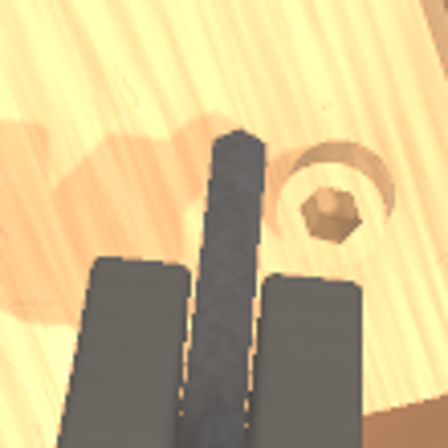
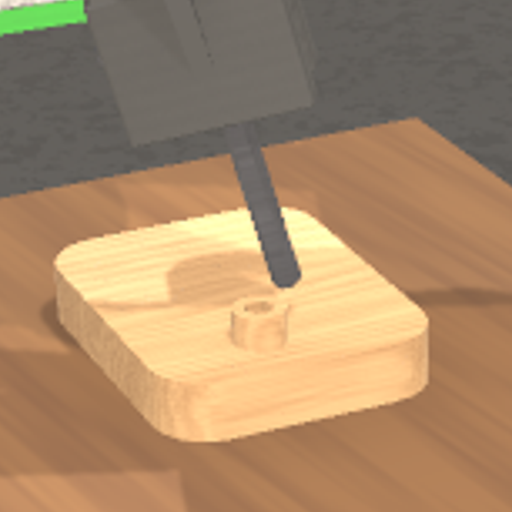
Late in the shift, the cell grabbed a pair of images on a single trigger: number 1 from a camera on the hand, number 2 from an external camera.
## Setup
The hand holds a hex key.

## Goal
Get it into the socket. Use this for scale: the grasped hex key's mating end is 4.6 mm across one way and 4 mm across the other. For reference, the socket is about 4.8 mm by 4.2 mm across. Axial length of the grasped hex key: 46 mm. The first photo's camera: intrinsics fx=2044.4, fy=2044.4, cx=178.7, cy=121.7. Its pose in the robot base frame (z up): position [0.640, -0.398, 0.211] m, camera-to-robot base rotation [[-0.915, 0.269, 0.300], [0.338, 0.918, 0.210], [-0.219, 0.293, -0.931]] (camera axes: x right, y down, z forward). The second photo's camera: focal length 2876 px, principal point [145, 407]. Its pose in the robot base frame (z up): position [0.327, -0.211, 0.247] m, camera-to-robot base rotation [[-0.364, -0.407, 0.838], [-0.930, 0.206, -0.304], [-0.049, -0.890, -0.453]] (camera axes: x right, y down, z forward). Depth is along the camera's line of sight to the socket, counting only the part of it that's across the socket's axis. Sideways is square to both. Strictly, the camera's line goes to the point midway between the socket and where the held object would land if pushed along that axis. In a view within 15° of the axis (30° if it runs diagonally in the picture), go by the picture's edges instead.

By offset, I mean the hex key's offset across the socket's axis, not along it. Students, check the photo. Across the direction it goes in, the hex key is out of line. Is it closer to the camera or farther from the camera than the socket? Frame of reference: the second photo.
Farther
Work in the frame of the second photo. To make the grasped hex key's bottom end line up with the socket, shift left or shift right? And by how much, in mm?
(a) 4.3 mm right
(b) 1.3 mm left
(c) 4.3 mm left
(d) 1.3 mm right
c
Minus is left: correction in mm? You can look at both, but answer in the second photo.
-4.3 mm
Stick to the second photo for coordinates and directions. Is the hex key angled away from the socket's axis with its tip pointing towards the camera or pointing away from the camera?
Away
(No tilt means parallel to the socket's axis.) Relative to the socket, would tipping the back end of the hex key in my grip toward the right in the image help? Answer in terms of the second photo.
Yes
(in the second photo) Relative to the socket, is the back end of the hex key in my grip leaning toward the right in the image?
No
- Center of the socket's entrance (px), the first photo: [330, 214]
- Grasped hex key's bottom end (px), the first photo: [239, 152]
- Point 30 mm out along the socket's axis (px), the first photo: [256, 382]
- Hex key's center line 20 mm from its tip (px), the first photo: [223, 316]
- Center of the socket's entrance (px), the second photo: [259, 307]
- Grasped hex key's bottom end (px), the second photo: [287, 281]
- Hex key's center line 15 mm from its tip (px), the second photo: [260, 197]
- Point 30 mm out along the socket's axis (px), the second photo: [252, 113]
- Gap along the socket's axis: 0.8 mm
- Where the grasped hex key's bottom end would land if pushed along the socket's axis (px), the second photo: [288, 286]
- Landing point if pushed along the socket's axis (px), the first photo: [241, 149]
